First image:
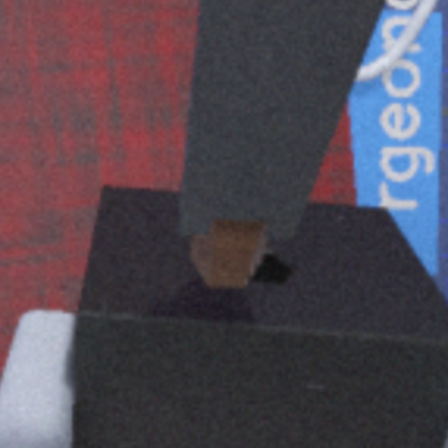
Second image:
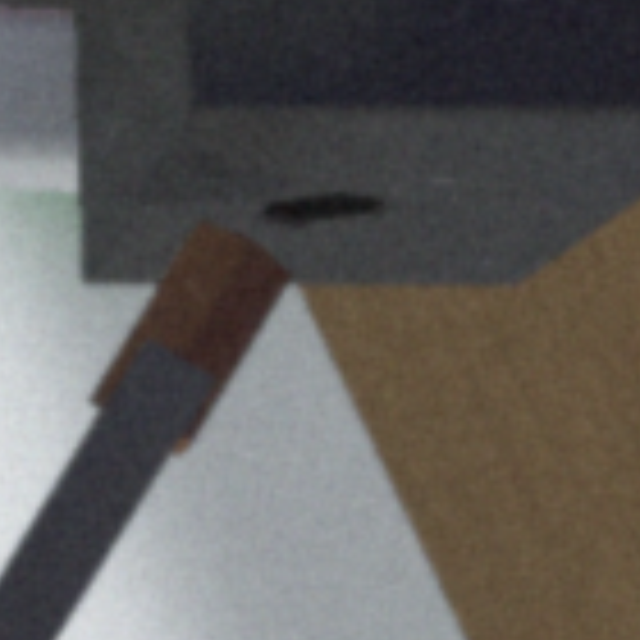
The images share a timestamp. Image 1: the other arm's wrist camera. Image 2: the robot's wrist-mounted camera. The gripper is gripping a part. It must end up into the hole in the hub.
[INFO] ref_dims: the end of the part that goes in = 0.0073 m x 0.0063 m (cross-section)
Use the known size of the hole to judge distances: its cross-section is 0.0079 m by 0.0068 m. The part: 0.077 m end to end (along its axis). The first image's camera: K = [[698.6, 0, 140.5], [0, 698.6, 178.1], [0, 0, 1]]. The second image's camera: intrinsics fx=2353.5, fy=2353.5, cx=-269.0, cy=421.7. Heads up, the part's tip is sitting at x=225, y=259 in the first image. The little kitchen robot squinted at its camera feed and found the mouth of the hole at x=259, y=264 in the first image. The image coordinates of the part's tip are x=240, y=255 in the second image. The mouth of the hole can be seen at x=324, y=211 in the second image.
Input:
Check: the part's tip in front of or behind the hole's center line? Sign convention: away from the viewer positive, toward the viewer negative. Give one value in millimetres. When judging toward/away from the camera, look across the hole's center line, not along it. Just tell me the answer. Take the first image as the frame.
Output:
-7
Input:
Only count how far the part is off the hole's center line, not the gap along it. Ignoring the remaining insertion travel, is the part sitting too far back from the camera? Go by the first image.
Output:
No.
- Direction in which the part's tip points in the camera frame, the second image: [0.53, -0.83, 0.18]
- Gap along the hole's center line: 4 mm
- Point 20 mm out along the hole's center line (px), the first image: x=287, y=95
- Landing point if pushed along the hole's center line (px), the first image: x=220, y=292
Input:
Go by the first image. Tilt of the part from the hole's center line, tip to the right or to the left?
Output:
Left
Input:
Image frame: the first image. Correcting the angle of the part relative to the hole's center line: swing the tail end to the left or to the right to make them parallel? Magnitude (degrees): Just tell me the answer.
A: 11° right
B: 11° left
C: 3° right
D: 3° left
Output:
D
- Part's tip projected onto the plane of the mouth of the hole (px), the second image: x=238, y=189
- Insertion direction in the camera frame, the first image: [-0.07, 0.91, 0.41]
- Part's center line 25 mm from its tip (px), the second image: x=20, y=616
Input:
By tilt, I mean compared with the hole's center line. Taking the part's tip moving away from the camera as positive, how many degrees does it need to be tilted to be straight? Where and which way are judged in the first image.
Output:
-32°
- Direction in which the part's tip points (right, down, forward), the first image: [-0.01, 0.55, 0.83]
